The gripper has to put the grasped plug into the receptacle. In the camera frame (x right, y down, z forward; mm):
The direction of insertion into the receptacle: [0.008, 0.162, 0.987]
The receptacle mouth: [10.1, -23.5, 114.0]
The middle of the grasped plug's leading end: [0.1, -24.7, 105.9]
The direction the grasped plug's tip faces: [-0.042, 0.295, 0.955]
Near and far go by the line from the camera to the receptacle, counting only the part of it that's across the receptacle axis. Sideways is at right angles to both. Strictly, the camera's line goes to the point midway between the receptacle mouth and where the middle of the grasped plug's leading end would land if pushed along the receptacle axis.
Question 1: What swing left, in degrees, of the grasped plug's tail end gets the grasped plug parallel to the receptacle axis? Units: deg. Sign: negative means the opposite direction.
2

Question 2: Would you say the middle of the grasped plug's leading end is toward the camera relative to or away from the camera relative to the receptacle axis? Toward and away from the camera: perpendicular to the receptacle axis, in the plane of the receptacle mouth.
Toward

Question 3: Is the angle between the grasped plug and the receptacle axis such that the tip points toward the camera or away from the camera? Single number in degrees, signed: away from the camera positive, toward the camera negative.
-8

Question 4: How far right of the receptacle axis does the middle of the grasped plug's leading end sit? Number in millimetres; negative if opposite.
-9.9
